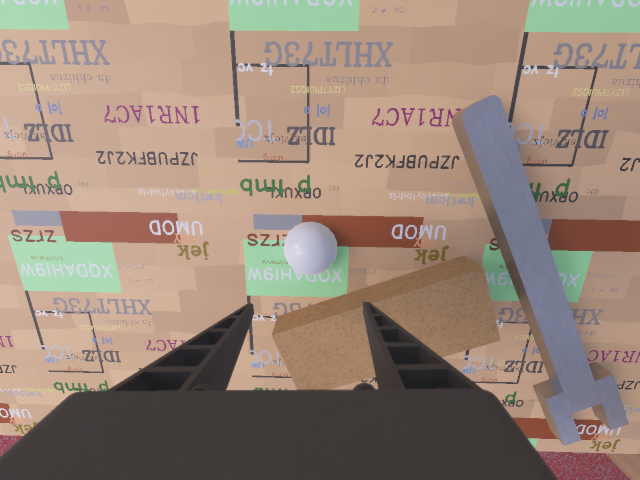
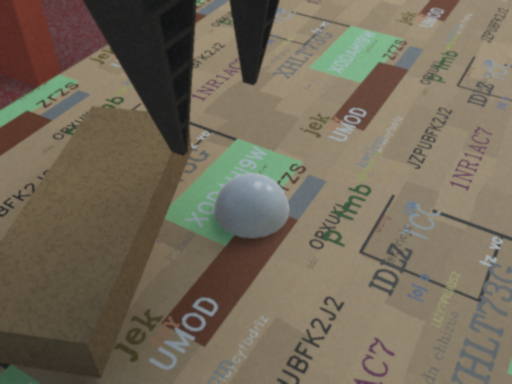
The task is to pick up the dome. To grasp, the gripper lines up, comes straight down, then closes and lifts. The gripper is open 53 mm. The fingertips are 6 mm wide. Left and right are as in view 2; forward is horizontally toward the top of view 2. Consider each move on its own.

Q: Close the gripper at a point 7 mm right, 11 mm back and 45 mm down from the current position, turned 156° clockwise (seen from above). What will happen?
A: It's held firmly, and lifts cleanly.

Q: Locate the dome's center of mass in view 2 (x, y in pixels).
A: [251, 200]

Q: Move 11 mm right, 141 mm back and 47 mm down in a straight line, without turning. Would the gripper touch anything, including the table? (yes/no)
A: yes
